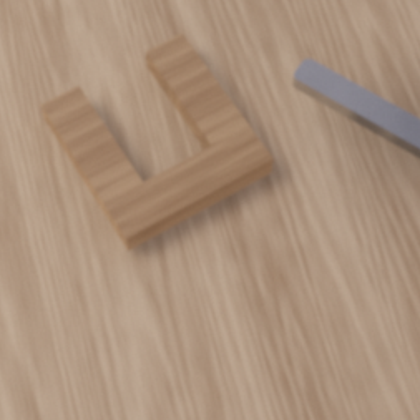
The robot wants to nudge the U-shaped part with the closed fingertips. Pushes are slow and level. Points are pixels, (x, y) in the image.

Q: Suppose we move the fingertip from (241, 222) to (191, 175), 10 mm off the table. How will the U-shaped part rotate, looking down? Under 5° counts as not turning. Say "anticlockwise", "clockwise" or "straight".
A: straight
